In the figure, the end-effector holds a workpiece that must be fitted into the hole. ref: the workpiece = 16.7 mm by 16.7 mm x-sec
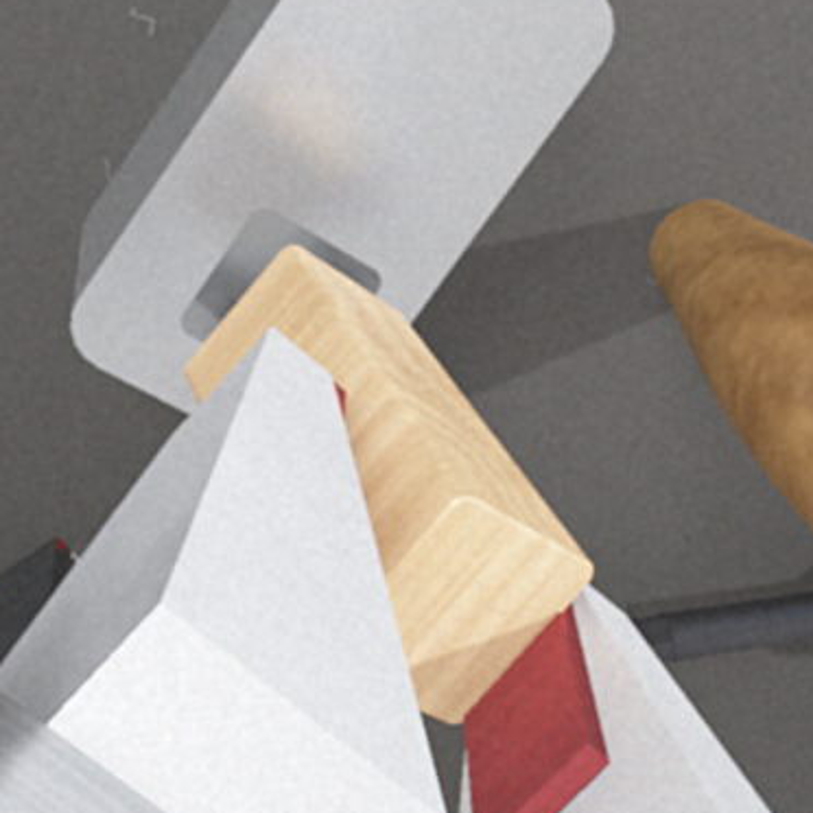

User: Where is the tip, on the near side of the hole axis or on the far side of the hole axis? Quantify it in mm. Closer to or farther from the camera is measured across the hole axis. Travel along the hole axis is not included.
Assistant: 6.3 mm to the near side

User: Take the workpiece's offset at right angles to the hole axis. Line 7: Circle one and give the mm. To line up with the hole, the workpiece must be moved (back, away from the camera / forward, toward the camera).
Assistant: Back, away from the camera, 6.3 mm

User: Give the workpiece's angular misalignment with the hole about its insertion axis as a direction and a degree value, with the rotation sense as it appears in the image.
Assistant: clockwise 6.3 deg

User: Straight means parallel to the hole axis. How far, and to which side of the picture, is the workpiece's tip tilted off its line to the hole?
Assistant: 10.8° to the left

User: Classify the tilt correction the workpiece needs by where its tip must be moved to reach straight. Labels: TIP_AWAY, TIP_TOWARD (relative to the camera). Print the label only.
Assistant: TIP_AWAY

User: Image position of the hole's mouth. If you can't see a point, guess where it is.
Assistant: (281, 302)

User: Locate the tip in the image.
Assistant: (295, 343)

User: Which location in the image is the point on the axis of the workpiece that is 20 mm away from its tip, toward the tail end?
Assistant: (370, 466)

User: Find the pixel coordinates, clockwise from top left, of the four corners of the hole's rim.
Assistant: (260, 201), (388, 277), (302, 396), (173, 327)

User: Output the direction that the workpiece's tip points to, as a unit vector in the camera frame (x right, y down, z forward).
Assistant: [-0.39, -0.40, 0.83]

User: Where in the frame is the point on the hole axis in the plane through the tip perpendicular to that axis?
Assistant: (304, 399)

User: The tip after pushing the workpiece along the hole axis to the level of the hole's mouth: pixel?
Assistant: (273, 253)
